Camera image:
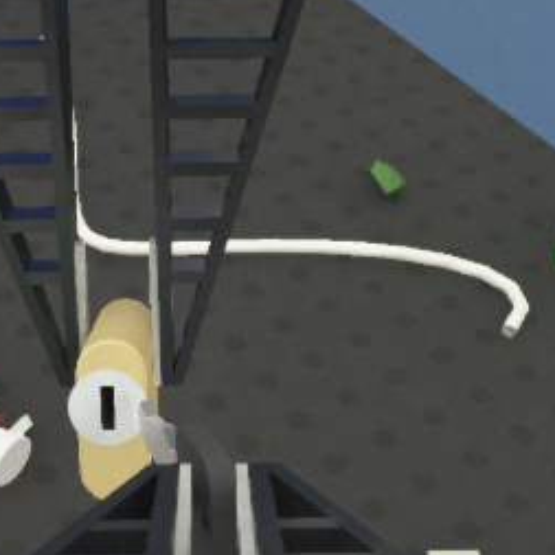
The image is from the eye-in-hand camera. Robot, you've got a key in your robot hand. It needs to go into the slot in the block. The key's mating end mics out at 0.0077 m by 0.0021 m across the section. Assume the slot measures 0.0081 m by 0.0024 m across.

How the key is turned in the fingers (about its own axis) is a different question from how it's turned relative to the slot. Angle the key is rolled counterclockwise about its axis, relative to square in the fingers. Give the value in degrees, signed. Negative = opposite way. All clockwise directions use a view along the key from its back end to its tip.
3

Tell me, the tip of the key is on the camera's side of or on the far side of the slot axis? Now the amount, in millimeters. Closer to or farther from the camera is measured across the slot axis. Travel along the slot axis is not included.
Camera's side, 4.3 mm

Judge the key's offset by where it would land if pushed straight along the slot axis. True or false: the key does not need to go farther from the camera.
False

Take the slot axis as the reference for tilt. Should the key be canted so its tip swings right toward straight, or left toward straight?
Right

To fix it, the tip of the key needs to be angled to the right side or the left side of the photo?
It needs to be angled to the right side.

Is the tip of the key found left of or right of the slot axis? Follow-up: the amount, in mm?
Right, 6.3 mm

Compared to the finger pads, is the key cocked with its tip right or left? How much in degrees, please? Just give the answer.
Left, 15°

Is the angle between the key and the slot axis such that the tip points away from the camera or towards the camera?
Away

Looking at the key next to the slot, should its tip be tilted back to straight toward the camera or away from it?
Its tip should be tilted back toward the camera.
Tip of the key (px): [144, 413]
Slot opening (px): [107, 407]
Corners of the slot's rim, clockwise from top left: [100, 385], [113, 385], [115, 429], [101, 430]
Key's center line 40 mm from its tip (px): [208, 507]
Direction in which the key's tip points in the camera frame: [-0.26, -0.21, 0.94]
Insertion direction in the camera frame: [0.00, -0.23, 0.97]
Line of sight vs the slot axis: 19°
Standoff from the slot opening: 11.2 mm
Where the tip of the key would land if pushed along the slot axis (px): [148, 393]
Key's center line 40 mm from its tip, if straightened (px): [125, 515]
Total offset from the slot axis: 7.6 mm
